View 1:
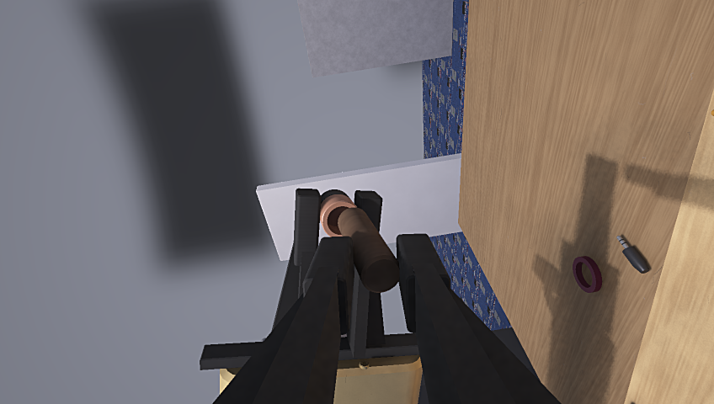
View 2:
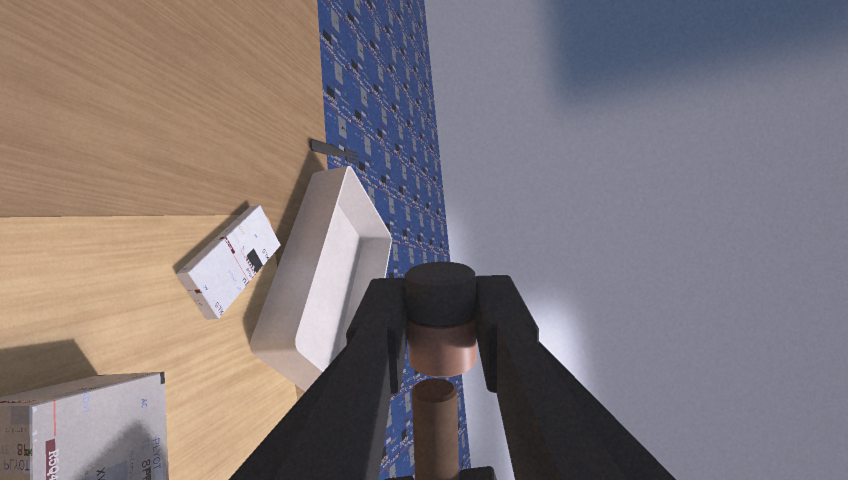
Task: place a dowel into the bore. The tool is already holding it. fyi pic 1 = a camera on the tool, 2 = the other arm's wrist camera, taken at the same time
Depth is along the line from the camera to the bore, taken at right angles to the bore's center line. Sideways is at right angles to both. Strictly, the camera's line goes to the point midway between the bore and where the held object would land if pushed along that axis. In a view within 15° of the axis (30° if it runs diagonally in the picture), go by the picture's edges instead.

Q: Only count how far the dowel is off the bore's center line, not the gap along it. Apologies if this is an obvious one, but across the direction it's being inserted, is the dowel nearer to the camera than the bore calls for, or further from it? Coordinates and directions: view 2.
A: further

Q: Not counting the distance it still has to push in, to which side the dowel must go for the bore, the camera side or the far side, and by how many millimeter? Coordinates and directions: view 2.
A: To the camera side, 3.0 mm.

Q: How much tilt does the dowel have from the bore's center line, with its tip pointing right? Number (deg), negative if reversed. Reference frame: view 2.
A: 0

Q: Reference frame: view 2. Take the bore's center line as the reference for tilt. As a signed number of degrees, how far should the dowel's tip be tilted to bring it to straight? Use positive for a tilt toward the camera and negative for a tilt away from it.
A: +4°
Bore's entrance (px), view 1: (341, 220)
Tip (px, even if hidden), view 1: (352, 221)
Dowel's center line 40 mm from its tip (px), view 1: (378, 268)
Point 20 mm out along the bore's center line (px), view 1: (350, 236)
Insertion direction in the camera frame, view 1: [-0.21, -0.25, 0.95]
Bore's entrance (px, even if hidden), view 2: (442, 359)
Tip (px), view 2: (434, 387)
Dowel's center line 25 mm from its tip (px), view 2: (436, 470)
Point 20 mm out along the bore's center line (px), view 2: (444, 427)
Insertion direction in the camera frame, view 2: [-0.04, -0.97, -0.23]
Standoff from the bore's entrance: 9.8 mm
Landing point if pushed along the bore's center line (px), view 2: (433, 354)
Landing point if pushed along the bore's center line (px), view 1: (348, 214)

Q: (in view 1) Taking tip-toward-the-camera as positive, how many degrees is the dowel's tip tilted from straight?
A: 3 degrees

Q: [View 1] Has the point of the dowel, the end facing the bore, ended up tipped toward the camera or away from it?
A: Toward the camera
